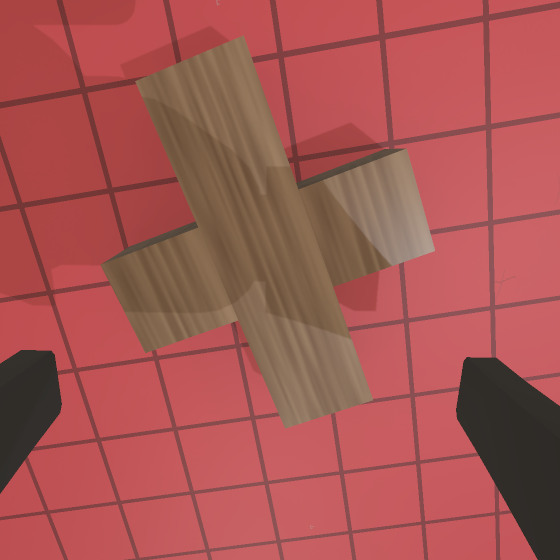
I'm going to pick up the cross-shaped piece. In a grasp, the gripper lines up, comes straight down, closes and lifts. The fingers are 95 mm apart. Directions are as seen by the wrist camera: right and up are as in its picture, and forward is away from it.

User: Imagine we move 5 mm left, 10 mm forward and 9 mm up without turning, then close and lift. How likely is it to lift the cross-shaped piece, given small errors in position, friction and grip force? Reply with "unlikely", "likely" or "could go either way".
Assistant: unlikely

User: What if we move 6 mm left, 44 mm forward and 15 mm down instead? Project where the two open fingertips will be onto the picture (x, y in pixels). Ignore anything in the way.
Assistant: (106, 393) and (386, 398)

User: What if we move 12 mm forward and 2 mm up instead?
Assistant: (81, 361) and (440, 366)
